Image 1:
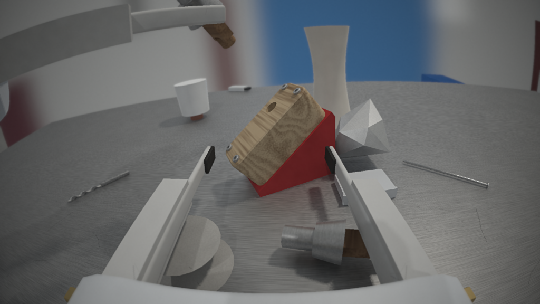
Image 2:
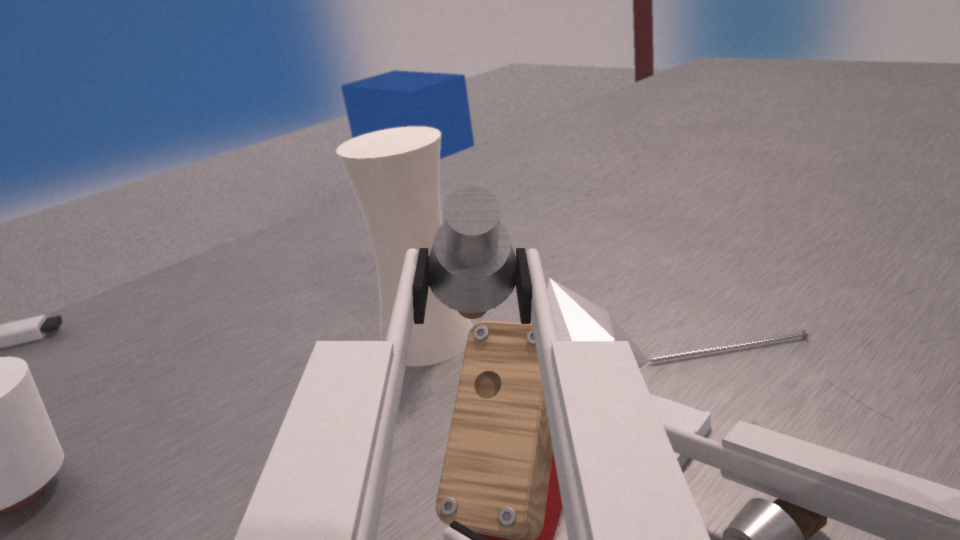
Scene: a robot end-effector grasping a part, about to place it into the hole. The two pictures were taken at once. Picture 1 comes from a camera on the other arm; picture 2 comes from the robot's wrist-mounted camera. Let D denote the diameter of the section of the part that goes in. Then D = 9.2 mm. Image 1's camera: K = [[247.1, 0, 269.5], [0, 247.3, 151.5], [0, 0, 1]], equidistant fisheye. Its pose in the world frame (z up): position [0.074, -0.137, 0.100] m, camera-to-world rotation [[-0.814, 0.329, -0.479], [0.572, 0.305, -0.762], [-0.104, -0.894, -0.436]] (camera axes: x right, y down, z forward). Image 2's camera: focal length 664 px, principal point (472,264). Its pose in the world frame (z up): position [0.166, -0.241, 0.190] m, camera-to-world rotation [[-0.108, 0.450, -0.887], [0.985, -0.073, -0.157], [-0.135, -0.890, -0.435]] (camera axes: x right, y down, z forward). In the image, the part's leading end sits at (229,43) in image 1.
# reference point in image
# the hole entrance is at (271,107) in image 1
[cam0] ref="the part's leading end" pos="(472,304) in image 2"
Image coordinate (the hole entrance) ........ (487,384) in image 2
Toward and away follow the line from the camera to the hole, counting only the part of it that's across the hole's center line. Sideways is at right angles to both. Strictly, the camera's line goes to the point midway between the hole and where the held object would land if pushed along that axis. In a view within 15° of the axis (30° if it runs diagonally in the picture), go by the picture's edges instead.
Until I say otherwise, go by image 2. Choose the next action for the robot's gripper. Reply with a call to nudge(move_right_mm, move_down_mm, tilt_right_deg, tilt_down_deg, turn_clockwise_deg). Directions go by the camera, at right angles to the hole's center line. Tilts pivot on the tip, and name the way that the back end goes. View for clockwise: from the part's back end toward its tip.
nudge(-11.4, 6.6, -18, -2, 0)
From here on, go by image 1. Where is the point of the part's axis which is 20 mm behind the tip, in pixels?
(208,19)
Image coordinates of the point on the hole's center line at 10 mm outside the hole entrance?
(261,97)
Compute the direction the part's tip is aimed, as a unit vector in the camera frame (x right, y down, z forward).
[0.48, 0.43, 0.76]
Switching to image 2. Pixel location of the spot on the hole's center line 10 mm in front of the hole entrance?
(479,376)
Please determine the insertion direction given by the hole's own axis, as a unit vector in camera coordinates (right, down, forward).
[0.31, 0.43, 0.85]
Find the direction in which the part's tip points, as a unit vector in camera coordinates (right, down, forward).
[0.00, 0.42, 0.91]
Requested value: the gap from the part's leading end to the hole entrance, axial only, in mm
52.5
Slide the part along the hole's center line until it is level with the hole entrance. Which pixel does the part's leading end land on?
(519,362)
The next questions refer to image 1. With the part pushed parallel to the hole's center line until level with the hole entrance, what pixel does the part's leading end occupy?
(285,100)
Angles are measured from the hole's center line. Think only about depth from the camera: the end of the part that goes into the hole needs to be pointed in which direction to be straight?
Toward the camera
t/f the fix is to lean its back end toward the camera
false
